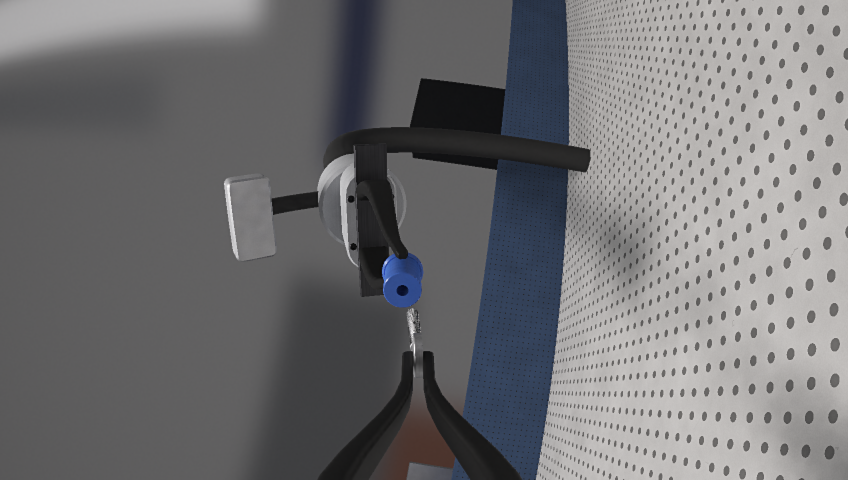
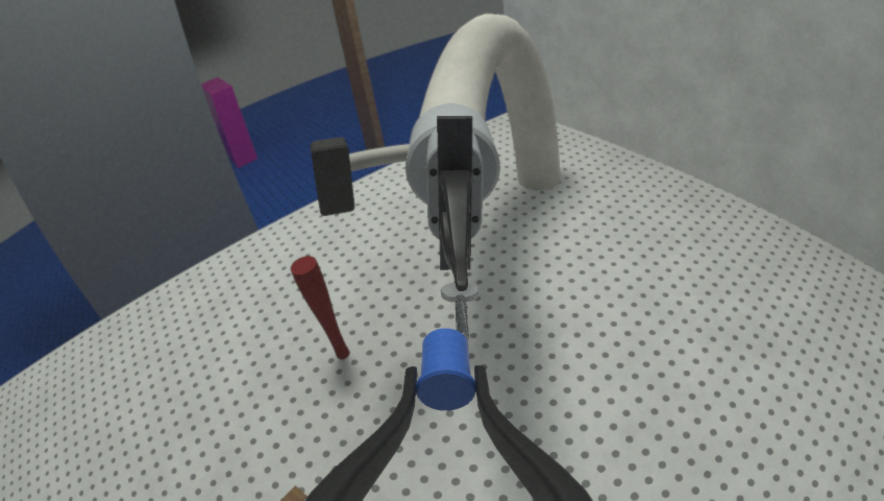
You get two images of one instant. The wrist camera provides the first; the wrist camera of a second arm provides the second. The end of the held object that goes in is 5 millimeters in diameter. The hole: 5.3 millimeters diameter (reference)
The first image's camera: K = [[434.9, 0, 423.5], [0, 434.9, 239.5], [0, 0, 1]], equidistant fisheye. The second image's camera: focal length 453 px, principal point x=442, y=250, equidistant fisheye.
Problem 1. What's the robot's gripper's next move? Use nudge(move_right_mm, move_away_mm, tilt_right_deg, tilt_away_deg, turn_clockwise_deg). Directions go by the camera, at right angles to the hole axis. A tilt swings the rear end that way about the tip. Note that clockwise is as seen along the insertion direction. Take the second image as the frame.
nudge(-6.8, -4.3, 0, -2, 0)

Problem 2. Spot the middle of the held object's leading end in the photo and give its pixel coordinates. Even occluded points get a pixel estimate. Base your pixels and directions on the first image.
x=412, y=313

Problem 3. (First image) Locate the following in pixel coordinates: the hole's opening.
x=402, y=290

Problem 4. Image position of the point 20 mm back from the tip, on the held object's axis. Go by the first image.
x=415, y=336

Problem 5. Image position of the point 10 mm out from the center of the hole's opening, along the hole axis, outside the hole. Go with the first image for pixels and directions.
x=402, y=300

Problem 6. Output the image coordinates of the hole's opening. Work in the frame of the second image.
x=445, y=345

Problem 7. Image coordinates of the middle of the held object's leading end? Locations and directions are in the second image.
x=462, y=338

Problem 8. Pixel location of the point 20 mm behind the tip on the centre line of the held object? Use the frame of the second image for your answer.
x=461, y=309

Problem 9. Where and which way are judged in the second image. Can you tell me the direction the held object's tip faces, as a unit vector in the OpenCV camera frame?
[0.00, 0.46, -0.89]

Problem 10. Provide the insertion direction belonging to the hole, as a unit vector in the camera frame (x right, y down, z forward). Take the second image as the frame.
[0.00, 0.49, -0.87]

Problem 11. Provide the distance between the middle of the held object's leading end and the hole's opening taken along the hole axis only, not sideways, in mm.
8.4

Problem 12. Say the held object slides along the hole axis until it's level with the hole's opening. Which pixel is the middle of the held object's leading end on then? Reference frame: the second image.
x=463, y=352

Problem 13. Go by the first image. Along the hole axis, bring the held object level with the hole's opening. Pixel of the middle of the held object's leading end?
x=411, y=304
